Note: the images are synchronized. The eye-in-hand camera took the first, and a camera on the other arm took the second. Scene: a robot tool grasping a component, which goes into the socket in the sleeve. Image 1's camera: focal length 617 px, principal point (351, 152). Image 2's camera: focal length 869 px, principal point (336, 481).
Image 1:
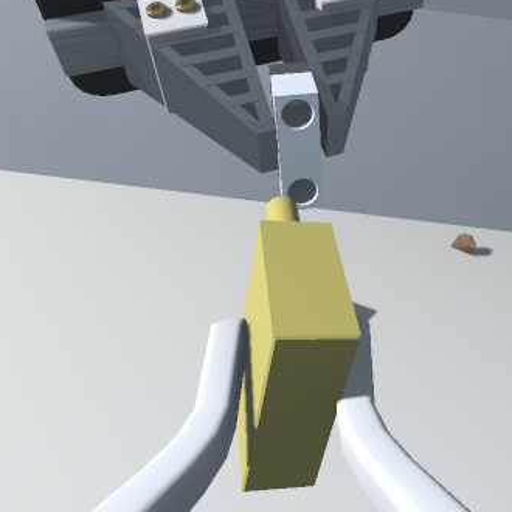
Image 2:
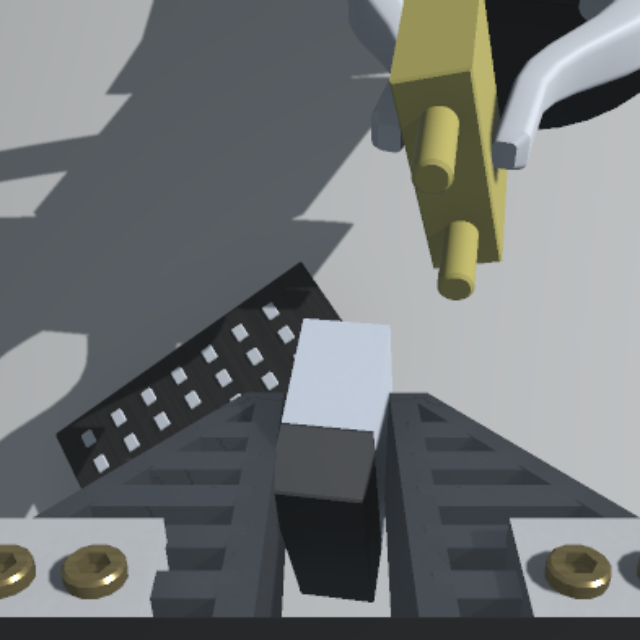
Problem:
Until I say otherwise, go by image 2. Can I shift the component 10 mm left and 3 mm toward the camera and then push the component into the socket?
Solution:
No. Tilt the component's back end 6° toward the camera, pivoting on its leading end. Roll it 12° counterclockwise, as seen from its back end. Then make that move, and slide it straight in.
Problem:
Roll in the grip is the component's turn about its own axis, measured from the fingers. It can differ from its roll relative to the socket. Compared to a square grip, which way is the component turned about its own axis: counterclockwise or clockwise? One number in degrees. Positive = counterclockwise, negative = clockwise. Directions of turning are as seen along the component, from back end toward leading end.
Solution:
-12
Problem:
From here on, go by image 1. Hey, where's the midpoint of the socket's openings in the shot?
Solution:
(300, 154)
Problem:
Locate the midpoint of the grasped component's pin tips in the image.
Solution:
(273, 249)
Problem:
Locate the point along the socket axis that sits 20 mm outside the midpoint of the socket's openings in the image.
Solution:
(309, 194)
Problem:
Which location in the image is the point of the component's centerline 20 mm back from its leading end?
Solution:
(283, 322)
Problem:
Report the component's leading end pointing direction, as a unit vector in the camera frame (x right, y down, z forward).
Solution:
[-0.19, -0.54, 0.82]
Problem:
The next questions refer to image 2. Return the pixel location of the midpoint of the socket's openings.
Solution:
(354, 395)
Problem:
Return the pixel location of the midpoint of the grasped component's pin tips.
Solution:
(444, 237)
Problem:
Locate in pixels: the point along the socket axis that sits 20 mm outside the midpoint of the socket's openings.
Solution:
(373, 283)
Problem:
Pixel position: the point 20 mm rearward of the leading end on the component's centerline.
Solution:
(453, 158)
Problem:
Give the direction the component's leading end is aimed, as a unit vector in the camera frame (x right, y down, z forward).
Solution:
[-0.14, 0.83, -0.54]
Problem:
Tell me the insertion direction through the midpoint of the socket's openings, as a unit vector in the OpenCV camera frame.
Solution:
[-0.15, 0.88, -0.44]
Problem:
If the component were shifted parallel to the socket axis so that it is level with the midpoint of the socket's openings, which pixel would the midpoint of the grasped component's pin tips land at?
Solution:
(420, 417)
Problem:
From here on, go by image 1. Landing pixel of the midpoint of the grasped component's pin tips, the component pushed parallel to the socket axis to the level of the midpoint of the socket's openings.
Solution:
(265, 172)
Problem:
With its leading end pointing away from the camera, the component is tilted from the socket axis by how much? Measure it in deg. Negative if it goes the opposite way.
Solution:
-6
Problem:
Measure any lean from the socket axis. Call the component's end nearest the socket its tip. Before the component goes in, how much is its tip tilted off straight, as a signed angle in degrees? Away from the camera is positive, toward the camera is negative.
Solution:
-6°
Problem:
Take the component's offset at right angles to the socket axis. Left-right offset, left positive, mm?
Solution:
10 mm
